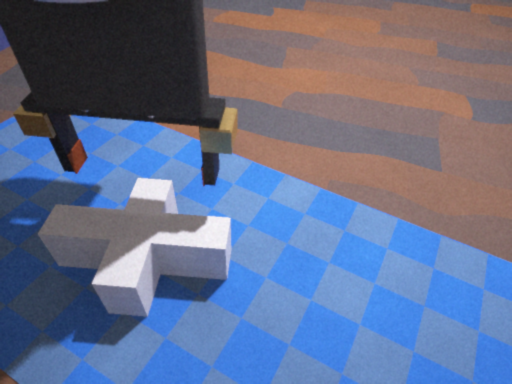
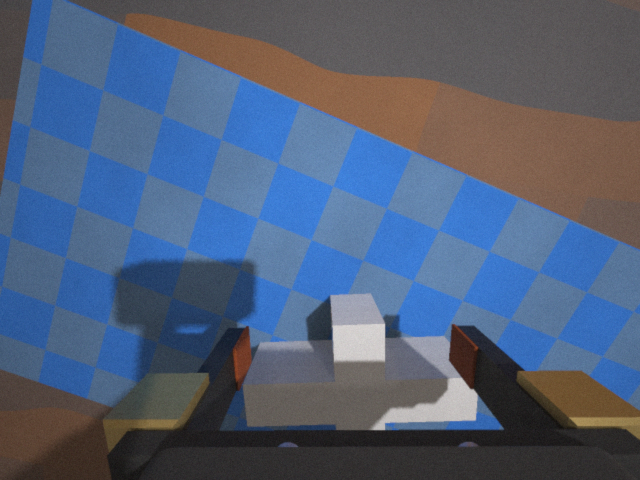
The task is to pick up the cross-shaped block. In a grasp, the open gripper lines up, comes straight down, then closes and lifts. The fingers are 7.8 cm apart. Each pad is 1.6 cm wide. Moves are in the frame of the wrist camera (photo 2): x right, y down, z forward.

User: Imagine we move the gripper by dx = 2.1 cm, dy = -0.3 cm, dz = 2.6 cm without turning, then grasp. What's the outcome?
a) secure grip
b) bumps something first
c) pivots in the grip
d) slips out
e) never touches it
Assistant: a

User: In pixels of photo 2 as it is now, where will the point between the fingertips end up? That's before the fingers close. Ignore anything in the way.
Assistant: [386, 315]
